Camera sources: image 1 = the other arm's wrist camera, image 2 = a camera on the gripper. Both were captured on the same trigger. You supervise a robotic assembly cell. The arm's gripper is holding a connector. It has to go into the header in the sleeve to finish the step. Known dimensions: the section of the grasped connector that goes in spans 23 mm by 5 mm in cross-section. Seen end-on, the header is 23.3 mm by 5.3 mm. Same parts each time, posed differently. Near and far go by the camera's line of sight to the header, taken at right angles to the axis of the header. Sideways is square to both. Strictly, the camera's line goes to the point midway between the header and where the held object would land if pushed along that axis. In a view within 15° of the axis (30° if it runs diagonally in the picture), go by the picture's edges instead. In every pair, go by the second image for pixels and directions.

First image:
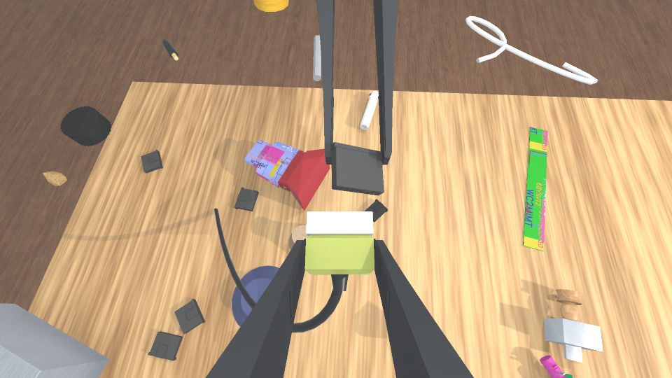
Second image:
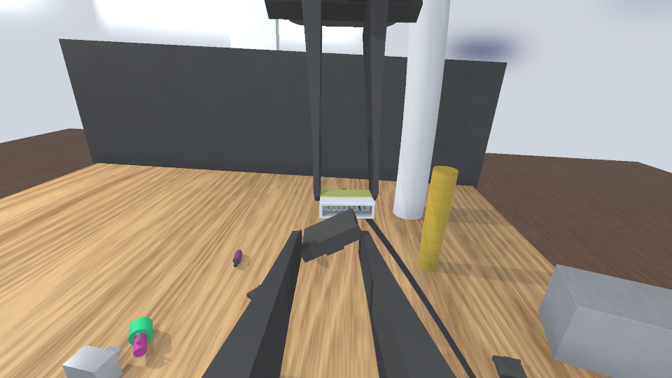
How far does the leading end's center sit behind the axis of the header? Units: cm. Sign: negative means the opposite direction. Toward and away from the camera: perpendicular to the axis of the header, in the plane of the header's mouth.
+0.10

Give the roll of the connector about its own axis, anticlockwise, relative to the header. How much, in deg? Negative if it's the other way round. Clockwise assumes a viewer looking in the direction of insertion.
+25.2
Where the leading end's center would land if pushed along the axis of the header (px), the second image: x=330, y=214

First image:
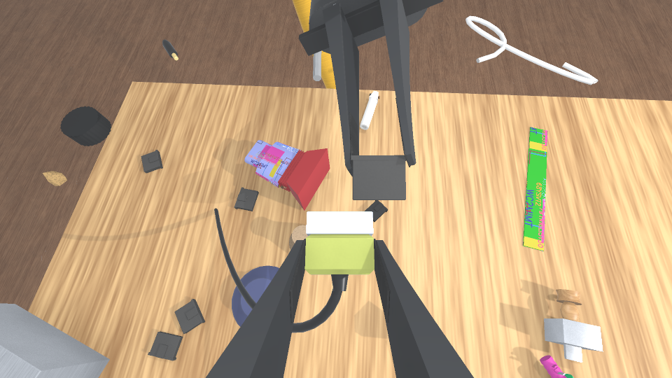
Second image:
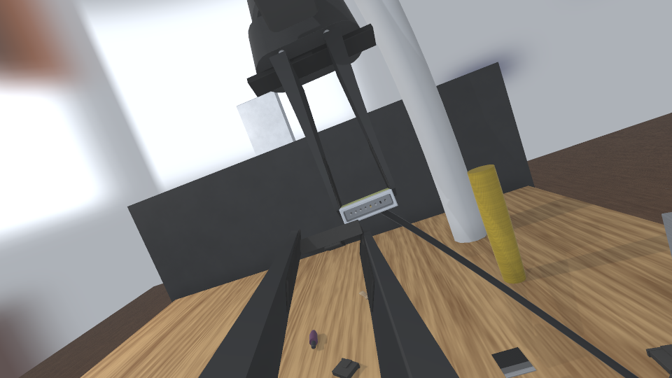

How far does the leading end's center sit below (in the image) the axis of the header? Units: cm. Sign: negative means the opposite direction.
+1.35

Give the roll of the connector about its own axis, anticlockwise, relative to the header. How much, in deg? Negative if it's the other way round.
-1.8
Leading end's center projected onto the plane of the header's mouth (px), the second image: x=340, y=236

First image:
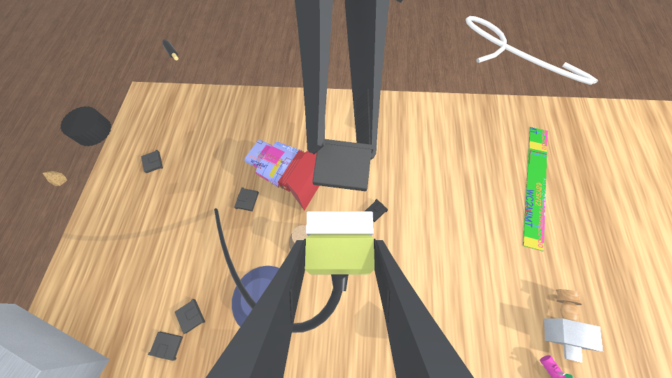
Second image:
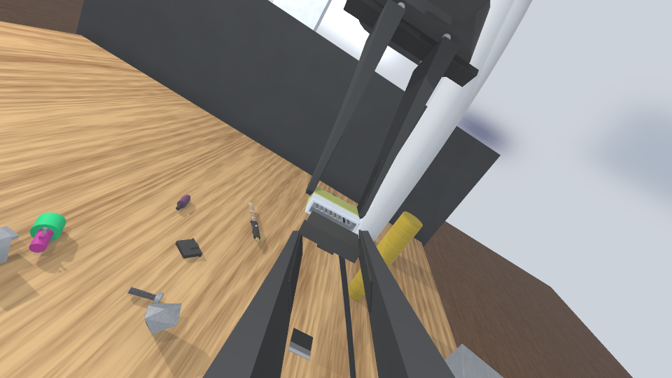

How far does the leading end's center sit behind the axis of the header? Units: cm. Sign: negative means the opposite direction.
0.00

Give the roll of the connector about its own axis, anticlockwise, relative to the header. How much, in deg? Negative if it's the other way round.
+1.4
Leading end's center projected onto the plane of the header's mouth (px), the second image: x=332, y=217

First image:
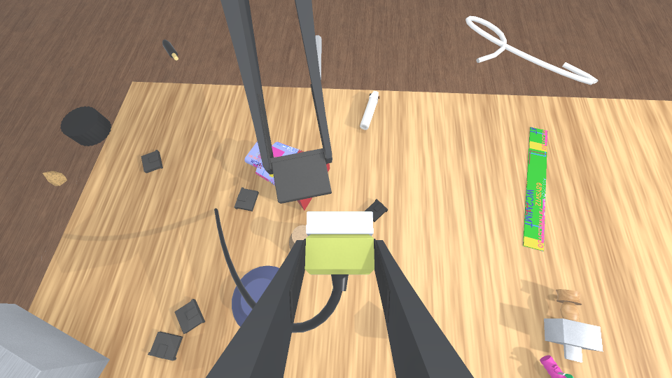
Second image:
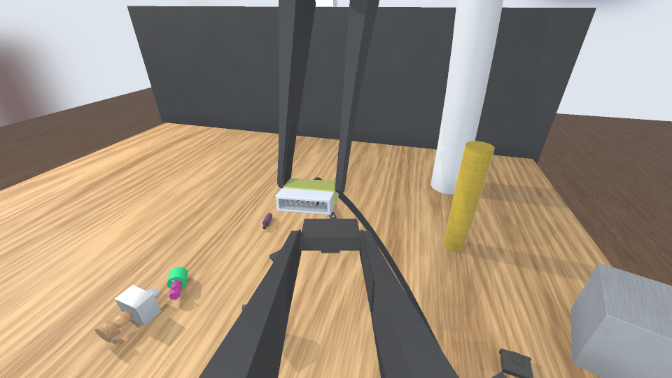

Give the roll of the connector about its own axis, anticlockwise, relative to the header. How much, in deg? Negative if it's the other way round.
-0.5
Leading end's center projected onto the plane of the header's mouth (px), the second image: x=334, y=215

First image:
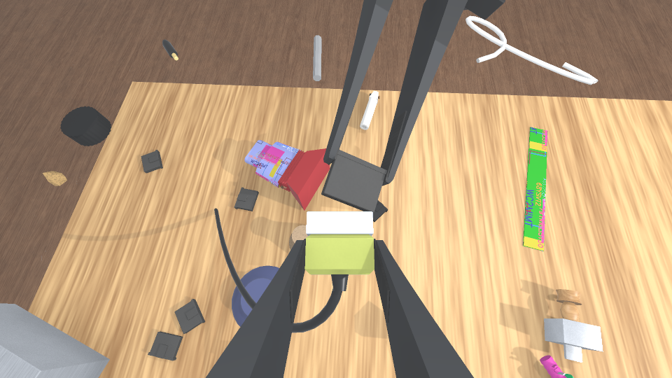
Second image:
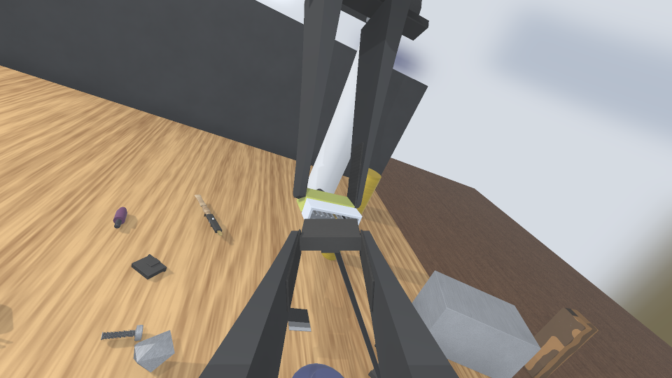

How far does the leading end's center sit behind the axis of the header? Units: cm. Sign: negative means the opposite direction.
-0.20

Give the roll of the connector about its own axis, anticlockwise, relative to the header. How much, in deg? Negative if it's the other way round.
+18.7
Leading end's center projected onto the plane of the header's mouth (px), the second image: x=328, y=219
